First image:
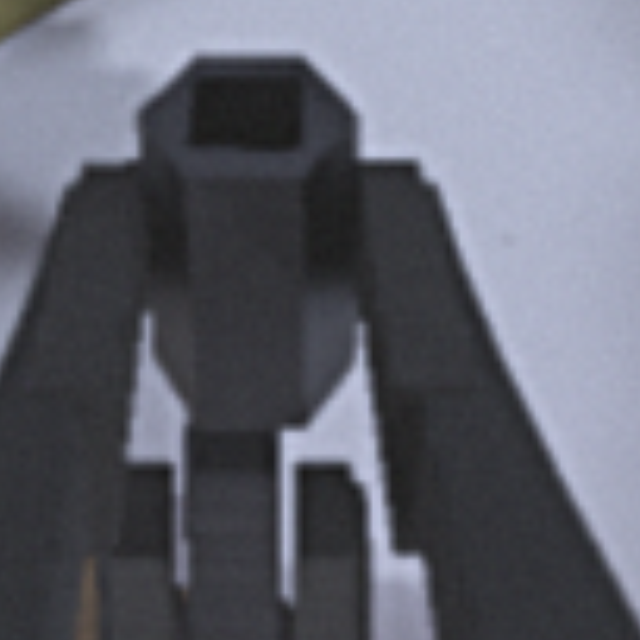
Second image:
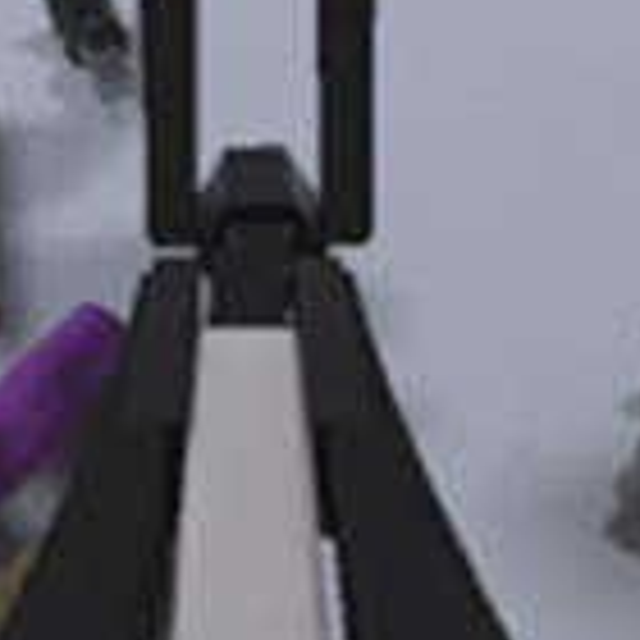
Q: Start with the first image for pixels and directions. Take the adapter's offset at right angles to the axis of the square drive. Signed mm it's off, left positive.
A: -2.2 mm
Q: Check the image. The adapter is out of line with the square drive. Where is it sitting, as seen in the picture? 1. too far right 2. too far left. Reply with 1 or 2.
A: 1
